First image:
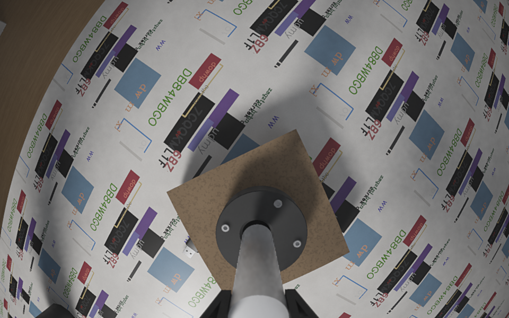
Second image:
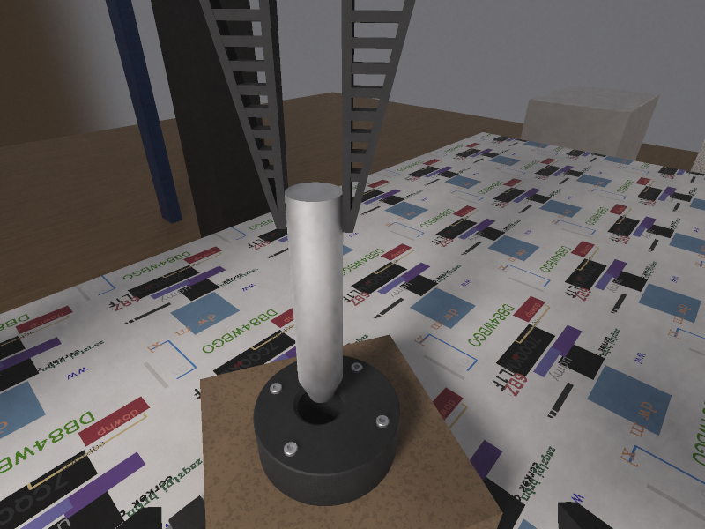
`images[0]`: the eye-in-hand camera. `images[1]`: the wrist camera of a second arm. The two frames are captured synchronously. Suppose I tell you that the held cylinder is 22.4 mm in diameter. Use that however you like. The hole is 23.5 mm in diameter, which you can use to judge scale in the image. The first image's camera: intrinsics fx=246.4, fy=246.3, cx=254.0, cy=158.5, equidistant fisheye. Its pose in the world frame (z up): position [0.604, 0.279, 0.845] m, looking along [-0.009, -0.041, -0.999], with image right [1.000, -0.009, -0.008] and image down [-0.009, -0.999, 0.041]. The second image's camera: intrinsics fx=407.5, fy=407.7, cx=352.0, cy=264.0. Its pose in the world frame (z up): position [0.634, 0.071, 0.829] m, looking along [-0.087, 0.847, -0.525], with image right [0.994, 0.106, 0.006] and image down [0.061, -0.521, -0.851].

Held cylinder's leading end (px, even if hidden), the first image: [257, 233]
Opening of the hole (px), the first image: [256, 234]
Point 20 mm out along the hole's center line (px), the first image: [256, 243]
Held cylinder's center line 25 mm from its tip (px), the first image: [257, 244]
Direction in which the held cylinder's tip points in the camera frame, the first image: [0.01, -0.01, 1.00]
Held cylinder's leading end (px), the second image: [321, 393]
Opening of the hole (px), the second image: [319, 402]
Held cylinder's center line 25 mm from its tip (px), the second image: [319, 357]
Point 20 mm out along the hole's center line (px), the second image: [318, 375]
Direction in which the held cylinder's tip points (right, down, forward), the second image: [-0.01, 0.87, 0.49]
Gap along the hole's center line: 4.0 mm
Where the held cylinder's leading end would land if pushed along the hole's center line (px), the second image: [321, 399]
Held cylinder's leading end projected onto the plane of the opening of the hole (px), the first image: [257, 231]
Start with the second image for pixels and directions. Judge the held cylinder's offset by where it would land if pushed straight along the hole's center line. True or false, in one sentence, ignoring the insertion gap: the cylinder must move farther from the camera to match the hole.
False, it must not move farther from the camera.
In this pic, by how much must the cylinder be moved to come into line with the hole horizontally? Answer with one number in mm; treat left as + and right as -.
+1.0 mm
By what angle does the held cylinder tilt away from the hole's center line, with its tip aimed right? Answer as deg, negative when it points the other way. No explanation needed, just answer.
-1
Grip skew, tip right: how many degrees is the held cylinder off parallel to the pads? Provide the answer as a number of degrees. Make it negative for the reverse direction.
0
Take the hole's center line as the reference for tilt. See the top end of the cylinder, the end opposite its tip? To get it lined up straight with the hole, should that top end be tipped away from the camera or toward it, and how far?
Toward the camera, 2 degrees.
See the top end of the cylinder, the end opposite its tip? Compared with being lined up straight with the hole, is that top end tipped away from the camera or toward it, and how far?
Away from the camera, 2 degrees.
